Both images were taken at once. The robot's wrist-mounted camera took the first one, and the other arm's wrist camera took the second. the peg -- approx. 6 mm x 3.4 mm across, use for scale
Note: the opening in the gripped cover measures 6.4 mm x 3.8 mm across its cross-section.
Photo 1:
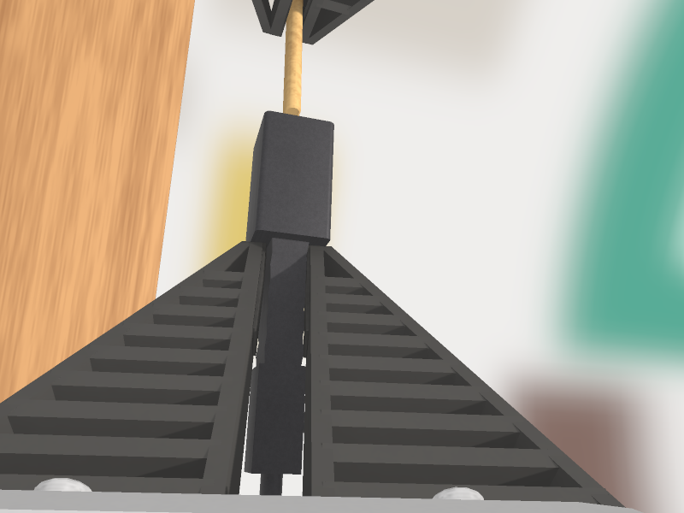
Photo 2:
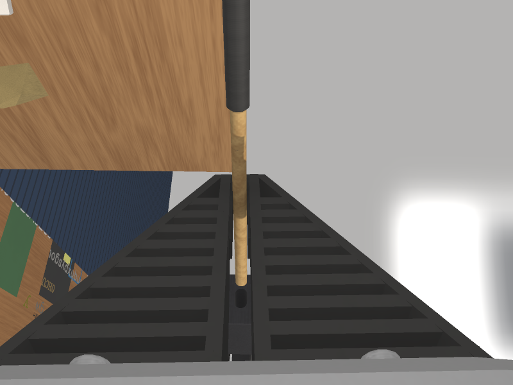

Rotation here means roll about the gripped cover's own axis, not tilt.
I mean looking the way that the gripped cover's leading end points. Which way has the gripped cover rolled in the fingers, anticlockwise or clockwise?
Clockwise
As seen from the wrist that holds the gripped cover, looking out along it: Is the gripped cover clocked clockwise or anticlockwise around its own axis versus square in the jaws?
Clockwise
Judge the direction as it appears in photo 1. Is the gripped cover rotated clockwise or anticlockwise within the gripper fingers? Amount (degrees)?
Clockwise, 11 degrees
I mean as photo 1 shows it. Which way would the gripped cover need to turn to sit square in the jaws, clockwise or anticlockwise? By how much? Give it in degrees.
Anticlockwise, 11 degrees
